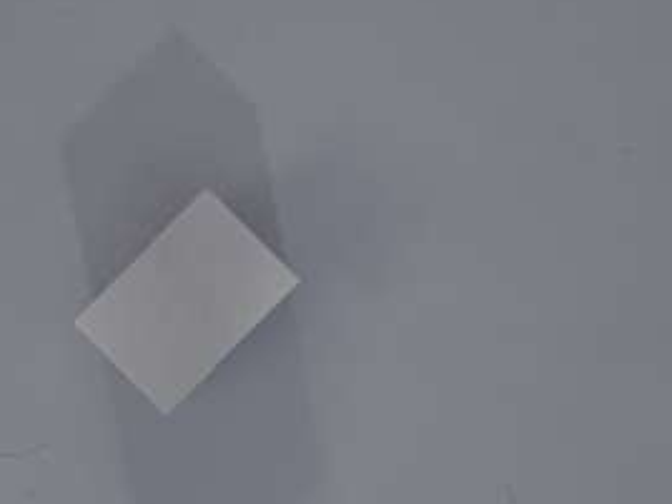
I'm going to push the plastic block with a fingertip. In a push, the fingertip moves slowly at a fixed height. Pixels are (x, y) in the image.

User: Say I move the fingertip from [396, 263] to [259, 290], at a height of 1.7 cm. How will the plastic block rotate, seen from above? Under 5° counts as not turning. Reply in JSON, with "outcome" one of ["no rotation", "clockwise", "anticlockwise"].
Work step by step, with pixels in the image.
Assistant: In the image, it goes mostly left.
The center of mass is at [190, 303].
The push's line passes through the center of mass.
Pushing left, through the center of mass, slides it with almost no turn.
Answer: {"outcome": "no rotation"}
